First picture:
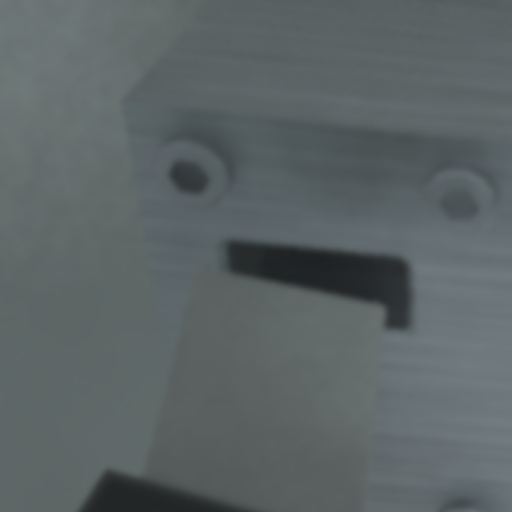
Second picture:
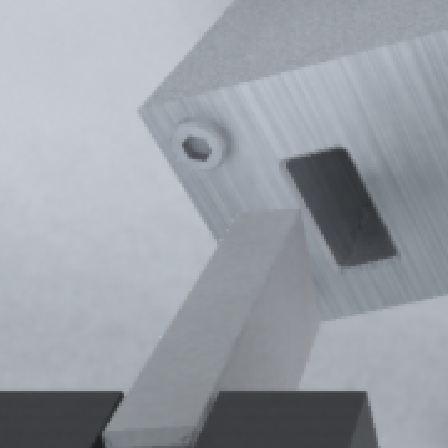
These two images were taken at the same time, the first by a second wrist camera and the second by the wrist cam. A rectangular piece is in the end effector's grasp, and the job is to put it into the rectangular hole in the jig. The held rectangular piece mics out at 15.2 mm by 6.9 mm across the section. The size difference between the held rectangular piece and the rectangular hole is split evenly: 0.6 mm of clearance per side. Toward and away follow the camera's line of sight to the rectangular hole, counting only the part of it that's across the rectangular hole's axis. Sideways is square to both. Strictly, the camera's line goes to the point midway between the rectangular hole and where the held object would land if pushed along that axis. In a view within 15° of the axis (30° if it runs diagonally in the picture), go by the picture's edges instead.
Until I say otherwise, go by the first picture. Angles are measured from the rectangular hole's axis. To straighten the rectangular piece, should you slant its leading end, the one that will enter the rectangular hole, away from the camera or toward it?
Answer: away

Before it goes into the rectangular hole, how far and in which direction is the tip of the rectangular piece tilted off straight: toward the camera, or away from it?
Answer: 5° toward the camera

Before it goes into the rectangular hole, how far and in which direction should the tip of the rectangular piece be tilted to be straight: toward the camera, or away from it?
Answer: 5° away from the camera

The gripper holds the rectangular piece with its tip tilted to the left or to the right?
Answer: The tip is tilted to the left.

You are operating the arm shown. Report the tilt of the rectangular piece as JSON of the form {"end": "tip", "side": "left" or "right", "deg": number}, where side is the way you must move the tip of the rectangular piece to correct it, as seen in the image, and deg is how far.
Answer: {"end": "tip", "side": "right", "deg": 10}

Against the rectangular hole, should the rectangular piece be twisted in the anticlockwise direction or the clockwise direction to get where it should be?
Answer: anticlockwise

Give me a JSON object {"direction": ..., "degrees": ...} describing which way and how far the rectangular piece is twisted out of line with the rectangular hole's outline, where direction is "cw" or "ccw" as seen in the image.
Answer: {"direction": "cw", "degrees": 15}

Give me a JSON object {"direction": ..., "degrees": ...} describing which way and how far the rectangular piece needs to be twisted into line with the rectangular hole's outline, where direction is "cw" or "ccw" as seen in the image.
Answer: {"direction": "ccw", "degrees": 15}

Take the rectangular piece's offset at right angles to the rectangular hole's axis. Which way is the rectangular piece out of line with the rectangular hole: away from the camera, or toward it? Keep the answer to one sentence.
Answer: It is out of line toward the camera.

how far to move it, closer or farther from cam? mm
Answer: farther, 4.3 mm

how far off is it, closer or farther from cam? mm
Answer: closer, 4.3 mm
